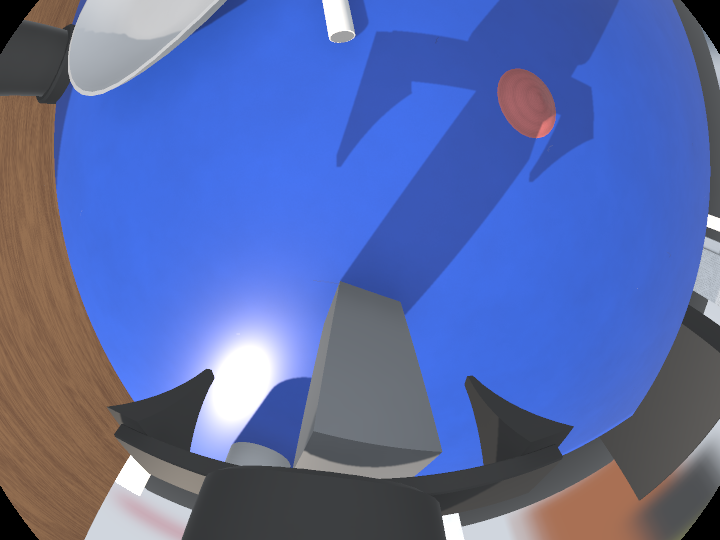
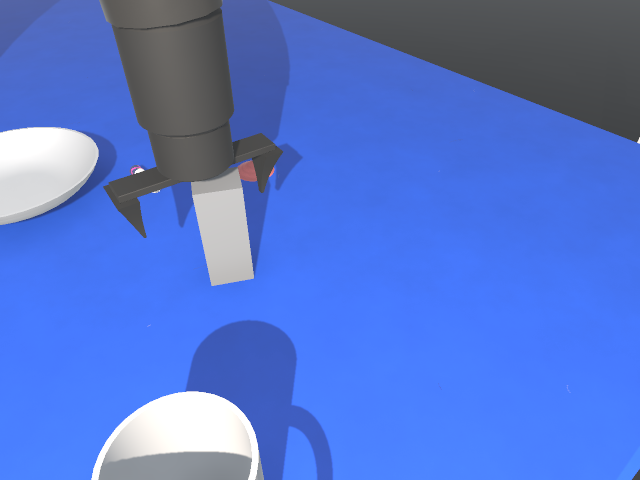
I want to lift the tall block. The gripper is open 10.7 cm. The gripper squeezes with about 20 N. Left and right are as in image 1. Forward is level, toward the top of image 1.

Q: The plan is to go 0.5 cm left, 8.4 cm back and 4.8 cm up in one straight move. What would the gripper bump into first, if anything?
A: Nothing
